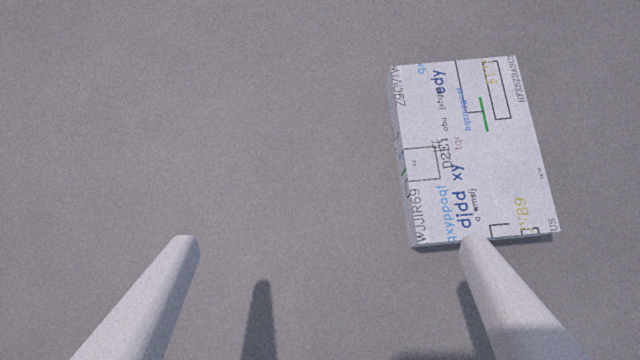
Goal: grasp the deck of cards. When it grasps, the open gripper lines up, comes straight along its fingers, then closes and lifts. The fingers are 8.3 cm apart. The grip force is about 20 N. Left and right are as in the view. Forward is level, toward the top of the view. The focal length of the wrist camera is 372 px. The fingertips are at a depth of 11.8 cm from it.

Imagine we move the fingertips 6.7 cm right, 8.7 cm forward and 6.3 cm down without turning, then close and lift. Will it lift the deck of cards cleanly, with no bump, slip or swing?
Yes.

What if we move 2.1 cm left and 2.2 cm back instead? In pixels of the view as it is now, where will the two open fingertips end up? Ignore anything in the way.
(124, 320) and (397, 321)

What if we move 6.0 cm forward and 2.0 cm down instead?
(228, 104) and (430, 103)
